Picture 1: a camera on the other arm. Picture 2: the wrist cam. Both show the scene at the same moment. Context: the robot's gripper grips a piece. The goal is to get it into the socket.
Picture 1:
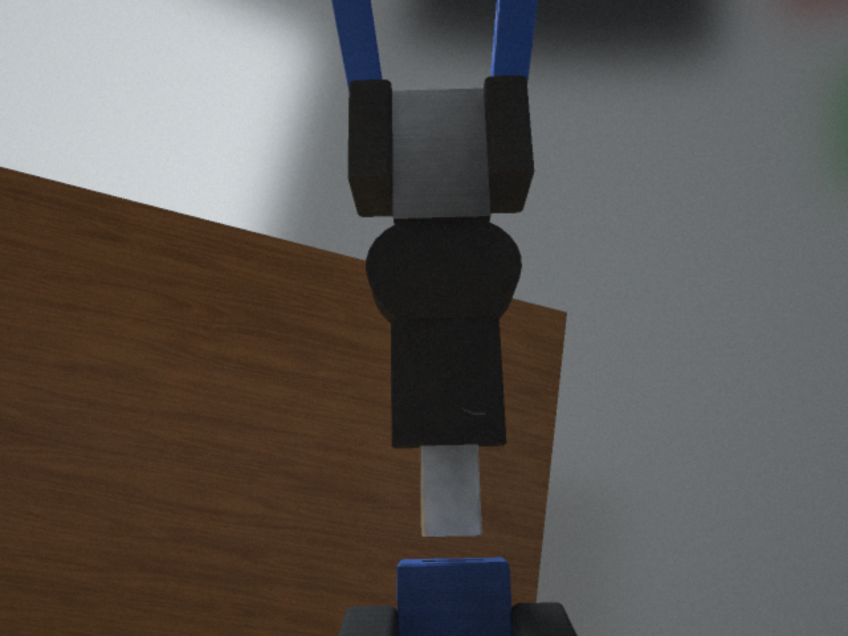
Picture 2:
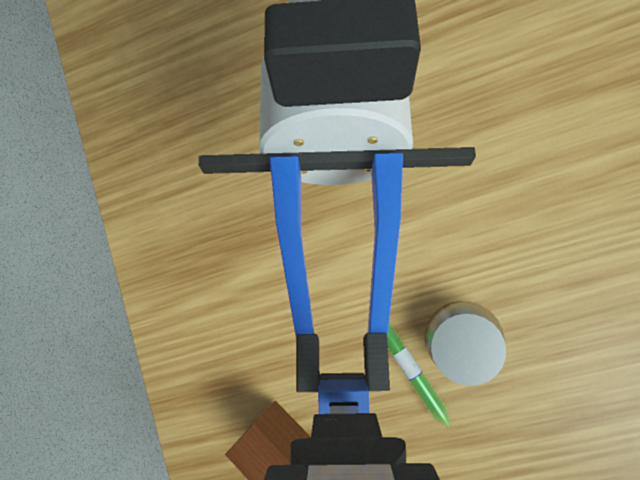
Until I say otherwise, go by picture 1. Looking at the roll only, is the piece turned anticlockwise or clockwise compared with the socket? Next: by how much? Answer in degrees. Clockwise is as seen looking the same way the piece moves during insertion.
0 degrees
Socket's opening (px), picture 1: (452, 560)
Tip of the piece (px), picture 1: (451, 535)
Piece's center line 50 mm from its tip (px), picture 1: (443, 280)
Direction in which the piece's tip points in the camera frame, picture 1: [0.02, 0.96, -0.29]
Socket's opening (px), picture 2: (343, 404)
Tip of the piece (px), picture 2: (344, 408)
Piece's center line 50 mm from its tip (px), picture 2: (348, 467)
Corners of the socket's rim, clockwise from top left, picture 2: (328, 401), (358, 401), (358, 407), (329, 407)
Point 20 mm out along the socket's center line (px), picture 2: (345, 422)
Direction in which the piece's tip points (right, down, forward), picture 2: [0.03, 0.04, 1.00]
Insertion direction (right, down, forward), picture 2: [0.03, 0.04, 1.00]
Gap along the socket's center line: 4.2 mm
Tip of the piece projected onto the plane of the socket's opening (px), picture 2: (343, 404)
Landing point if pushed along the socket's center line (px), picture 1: (452, 560)
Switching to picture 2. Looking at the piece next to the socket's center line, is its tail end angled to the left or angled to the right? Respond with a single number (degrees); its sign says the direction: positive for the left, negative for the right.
0
